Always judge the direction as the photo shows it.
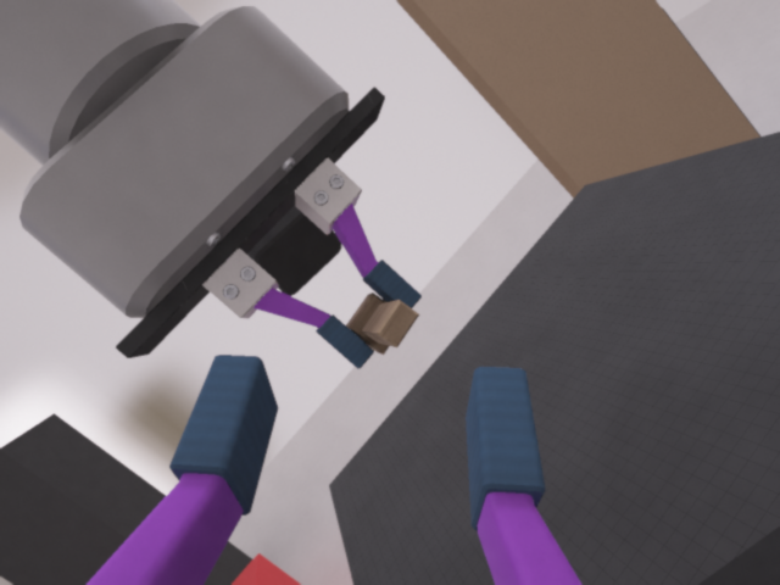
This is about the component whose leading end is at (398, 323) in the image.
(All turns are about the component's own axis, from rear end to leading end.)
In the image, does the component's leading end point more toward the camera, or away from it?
toward
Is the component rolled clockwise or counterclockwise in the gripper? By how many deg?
counterclockwise, 6 degrees
